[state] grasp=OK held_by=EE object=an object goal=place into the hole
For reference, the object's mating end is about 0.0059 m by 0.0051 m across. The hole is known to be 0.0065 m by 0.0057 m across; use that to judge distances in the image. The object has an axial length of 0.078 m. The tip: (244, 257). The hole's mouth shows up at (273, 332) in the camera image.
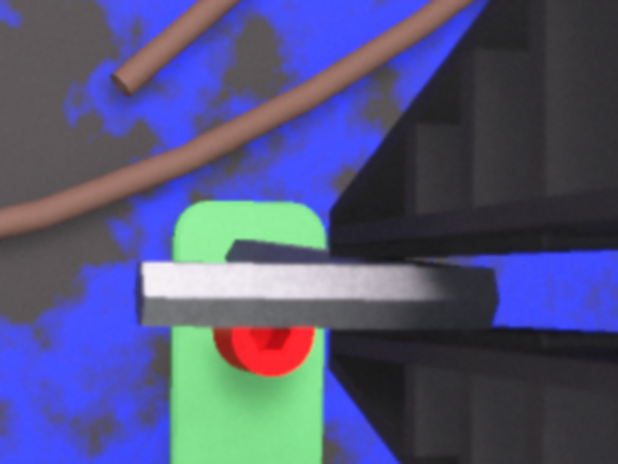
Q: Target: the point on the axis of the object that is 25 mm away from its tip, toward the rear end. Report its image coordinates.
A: (291, 266)
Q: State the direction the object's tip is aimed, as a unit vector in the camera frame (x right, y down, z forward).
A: [-0.10, -0.07, 0.99]
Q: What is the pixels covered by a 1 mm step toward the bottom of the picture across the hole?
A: 6.6
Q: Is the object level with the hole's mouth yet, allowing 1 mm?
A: no
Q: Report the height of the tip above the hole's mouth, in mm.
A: 14.4
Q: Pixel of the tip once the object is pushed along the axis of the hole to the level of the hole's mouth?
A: (207, 257)
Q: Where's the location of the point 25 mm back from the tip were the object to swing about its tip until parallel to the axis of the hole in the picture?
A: (322, 259)
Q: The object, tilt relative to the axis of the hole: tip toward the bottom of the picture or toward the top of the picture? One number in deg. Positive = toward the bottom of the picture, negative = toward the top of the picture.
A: -3
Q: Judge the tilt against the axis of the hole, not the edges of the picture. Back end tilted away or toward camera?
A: toward
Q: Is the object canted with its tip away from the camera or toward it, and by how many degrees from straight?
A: Tip away from the camera, 9°
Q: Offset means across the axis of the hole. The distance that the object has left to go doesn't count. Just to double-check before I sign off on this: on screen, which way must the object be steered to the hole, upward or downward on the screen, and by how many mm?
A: Downward, 10.4 mm
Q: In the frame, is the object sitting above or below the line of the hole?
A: Above
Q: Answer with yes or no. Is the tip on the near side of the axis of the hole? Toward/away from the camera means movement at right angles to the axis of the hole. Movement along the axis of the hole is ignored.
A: yes
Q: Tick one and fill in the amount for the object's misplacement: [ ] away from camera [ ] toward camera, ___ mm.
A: Toward camera, 11.6 mm
